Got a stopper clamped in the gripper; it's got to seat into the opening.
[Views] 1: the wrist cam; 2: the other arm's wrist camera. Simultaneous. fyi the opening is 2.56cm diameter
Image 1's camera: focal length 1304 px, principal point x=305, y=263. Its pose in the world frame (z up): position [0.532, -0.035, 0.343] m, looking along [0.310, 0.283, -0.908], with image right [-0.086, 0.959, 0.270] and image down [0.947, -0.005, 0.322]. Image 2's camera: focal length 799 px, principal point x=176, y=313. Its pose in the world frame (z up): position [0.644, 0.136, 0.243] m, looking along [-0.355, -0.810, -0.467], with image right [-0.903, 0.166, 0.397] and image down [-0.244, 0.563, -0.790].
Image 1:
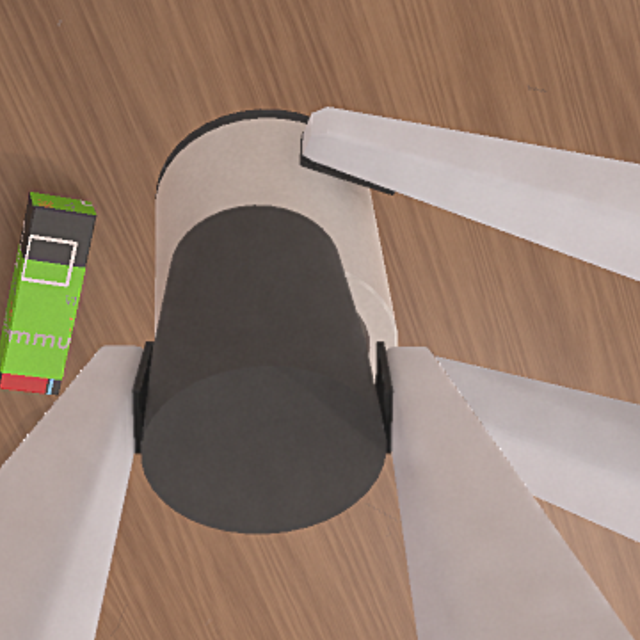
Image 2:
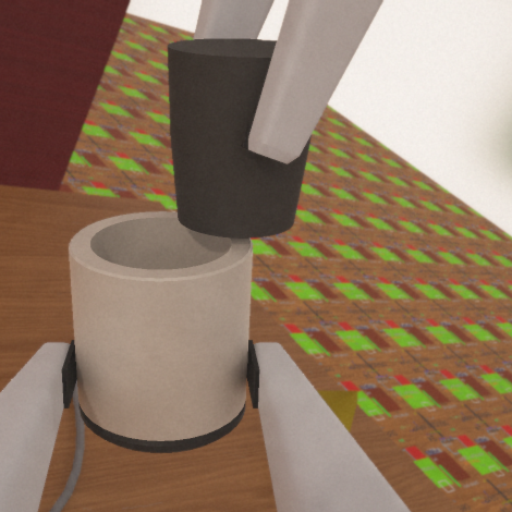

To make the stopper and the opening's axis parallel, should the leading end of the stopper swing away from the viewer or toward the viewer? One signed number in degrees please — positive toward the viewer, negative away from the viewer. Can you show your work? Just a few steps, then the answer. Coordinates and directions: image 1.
Leading end at x=255, y=273
30 mm back along its center line: x=264, y=448
If it were straight, that would be at x=270, y=453
The difference has a component of 5.4 px toward the viewer
At about 6.03 px/mm, that's 5.4 / 6.03 = 0.9 mm
Its tail end leans asin(0.9 / 30) = 2° that way, so its leading end points away from the viewer
Final answer: 2
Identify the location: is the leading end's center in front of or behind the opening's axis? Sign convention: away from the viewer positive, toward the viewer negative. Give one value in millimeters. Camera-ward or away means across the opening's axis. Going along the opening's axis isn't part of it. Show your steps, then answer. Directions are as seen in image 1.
Image 1: leading end at x=255, y=273, opening at x=276, y=352
Image 2: leading end at x=235, y=218, opening at x=160, y=241
Let g be the gap along the axis, d the offset away from image 1's camera, and s the offset to the right in image 1
s ≈ -1.9 mm
In image 1 it looks -10.2 mm out along the axis: 0.71 g + 0.71 d + 0.01 s = -10.2
In image 2 it looks 4.2 mm out along the axis: 0.93 g - 0.13 d - 0.34 s = 4.2
Solving: g = 1.6 mm, d = -15.9 mm
Final answer: -15.9
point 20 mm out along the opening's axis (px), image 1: x=287, y=466
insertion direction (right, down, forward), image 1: [-0.08, -0.65, 0.75]
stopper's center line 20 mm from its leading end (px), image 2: x=241, y=111
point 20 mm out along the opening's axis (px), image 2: x=159, y=131
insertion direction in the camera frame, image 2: [0.00, 0.89, 0.45]
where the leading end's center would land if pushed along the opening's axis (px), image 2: x=235, y=226
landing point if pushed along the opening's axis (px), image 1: x=255, y=266
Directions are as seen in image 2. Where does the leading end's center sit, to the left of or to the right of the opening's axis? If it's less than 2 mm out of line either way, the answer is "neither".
right
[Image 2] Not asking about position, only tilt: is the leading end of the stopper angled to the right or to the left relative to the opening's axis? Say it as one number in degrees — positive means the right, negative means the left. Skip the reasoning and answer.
-1
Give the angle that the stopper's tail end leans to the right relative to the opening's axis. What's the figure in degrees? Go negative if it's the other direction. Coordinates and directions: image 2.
1
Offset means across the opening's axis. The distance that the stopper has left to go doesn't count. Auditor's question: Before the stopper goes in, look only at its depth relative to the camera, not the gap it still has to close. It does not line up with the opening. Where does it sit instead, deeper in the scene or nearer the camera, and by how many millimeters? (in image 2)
Deeper in the scene, 8.3 mm
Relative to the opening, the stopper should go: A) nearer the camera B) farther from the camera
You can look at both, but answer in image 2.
A
